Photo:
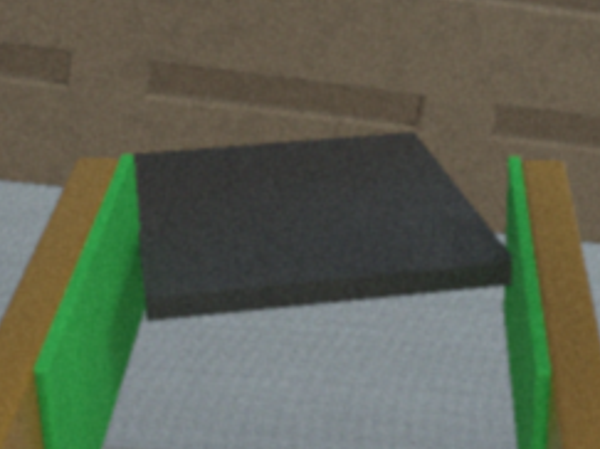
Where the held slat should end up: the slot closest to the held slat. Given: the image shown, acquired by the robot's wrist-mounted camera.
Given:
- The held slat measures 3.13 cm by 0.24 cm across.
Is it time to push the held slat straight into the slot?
No. Swing the held slat's tail end 4° to the left and 6° further from the camera, pivoting on its leading end. Roll it 11° clockwise, as seen from its tail end. Move the held slat 2.7 mm to the right. Then push it straight in.

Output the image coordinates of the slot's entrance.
(287, 96)

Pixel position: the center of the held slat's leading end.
(275, 152)

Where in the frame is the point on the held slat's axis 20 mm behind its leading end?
(299, 209)

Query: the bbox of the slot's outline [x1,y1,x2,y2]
[146, 64, 423, 128]

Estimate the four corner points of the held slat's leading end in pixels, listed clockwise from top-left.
(130, 153), (413, 130), (414, 151), (132, 174)

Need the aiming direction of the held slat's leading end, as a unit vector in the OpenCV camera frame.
[-0.20, -0.26, 0.94]

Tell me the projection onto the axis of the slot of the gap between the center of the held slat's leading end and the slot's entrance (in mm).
14.5

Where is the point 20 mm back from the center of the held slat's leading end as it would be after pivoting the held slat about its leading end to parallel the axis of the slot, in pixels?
(290, 231)

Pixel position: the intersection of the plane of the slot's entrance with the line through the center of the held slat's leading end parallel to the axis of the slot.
(265, 105)

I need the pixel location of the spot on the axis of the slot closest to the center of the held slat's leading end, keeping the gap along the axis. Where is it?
(298, 142)
